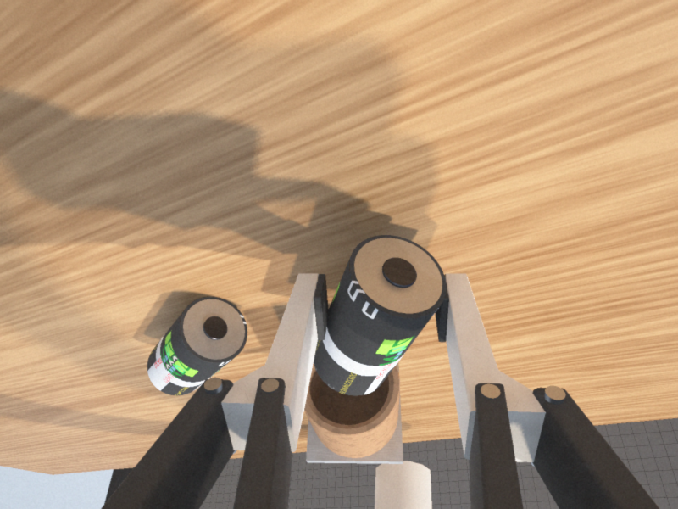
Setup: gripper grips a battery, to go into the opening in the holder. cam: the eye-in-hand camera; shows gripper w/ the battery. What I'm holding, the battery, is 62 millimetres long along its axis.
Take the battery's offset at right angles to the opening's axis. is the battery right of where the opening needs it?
yes
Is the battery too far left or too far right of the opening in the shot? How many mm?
Right, 2.8 mm
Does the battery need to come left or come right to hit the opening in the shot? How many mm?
Left, 2.8 mm
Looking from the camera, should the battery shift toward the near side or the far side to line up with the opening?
Near side
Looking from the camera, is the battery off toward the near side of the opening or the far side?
Far side
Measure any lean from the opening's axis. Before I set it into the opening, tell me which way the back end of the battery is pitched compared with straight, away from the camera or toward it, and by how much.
Away from the camera by 2.1°
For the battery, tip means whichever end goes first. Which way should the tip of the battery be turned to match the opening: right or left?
Right
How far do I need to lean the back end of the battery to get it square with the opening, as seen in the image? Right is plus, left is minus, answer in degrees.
-19.0°
